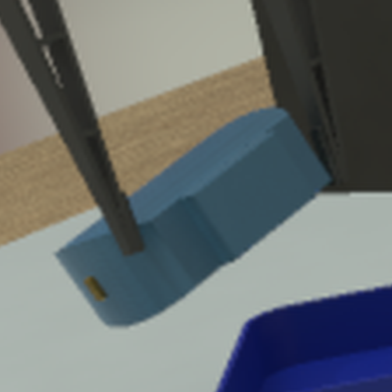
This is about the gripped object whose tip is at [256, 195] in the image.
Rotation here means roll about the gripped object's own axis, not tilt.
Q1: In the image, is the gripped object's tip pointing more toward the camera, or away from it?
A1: toward
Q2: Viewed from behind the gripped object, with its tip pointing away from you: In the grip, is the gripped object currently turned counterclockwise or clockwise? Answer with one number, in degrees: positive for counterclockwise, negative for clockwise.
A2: -17
